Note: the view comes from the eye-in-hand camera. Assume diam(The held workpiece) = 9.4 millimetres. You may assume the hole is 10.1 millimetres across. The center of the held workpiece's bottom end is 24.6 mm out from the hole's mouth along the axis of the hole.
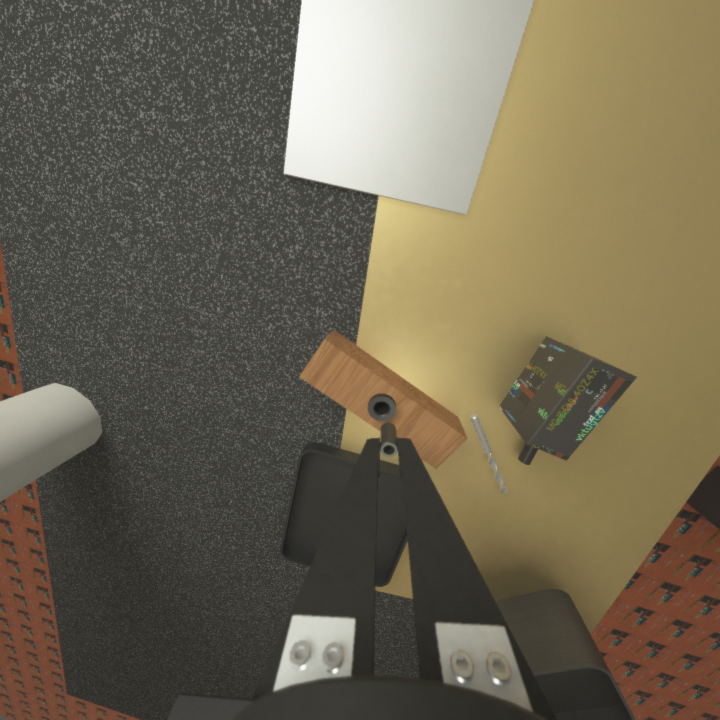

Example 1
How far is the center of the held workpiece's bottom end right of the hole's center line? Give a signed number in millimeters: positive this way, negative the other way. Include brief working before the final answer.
Tip at (388, 429), hole at (381, 409)
Gap along the axis ≈ 24.6 mm
Pushed straight in, it lands at (388, 409)
Its miss has a component of 7.2 px right
Scale that way ≈ 1.47 px/mm
Offset = 7.2 / 1.47 = 4.9 mm
Final answer: +4.9

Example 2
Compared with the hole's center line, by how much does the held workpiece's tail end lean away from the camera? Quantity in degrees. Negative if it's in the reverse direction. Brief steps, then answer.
If it were straight, the held workpiece would be seen about 33° from end-on
It's seen about 33° from end-on
Its tail end leans 33 - 33 = 0°
Final answer: 0

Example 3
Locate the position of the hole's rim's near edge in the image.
(382, 402)

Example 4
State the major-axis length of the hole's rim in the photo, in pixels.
15 px

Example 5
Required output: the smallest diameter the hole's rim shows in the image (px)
13 px

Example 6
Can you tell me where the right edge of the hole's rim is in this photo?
(389, 409)

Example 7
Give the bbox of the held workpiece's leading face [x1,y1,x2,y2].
[380, 422, 396, 436]

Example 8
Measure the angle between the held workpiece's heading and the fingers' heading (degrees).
0°

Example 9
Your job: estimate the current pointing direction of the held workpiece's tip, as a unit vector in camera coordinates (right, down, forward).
[0.08, -0.33, 0.94]

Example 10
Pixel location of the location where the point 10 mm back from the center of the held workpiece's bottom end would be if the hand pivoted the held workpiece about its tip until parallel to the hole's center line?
(387, 439)
